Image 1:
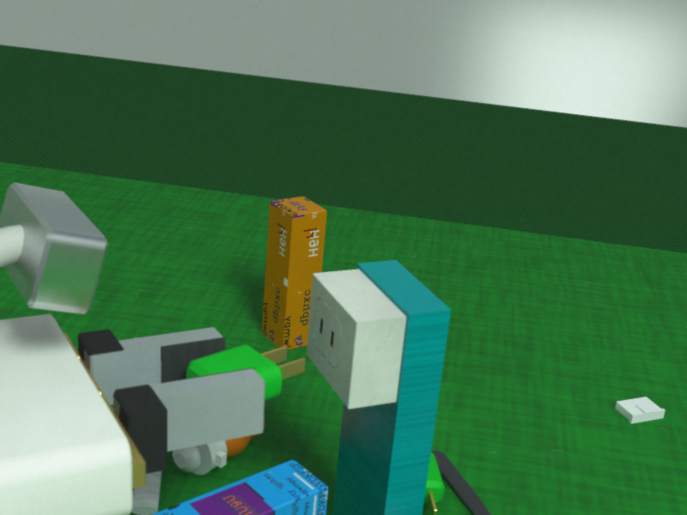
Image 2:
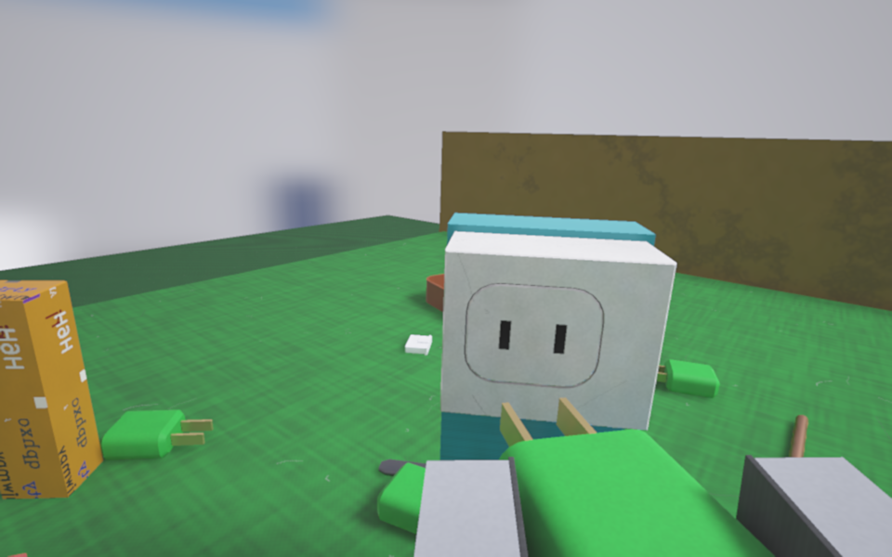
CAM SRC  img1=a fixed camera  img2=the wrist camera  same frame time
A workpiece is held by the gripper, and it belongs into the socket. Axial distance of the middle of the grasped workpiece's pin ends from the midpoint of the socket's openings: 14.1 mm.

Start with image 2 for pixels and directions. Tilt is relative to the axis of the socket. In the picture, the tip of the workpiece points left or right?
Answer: left
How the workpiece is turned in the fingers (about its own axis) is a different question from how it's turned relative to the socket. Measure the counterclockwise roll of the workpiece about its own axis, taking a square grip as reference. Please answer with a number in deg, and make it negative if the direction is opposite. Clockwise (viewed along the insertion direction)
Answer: -5
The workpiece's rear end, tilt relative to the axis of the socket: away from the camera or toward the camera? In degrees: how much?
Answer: away, 3 deg
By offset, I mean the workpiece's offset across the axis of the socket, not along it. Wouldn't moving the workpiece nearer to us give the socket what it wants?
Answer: Yes
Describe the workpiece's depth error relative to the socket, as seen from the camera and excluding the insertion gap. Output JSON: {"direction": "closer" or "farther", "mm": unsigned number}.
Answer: {"direction": "farther", "mm": 11}
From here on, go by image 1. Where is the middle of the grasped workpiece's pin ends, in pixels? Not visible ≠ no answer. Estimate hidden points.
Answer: [295, 358]
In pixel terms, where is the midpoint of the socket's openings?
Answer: [326, 332]
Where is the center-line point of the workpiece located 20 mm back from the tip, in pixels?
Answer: [259, 370]
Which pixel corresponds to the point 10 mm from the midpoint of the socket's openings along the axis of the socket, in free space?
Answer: [305, 335]
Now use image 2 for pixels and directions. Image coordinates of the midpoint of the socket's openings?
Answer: [532, 337]
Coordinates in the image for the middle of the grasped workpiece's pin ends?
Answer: [532, 412]
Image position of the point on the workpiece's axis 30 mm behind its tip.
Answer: [607, 519]
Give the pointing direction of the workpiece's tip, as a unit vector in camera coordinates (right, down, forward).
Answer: [-0.21, -0.28, 0.94]
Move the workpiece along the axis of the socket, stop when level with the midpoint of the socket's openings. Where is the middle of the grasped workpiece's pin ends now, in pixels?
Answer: [528, 380]
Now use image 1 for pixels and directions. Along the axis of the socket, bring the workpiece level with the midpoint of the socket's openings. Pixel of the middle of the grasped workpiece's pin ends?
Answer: [324, 354]
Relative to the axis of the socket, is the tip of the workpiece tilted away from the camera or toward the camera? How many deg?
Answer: away, 17 deg
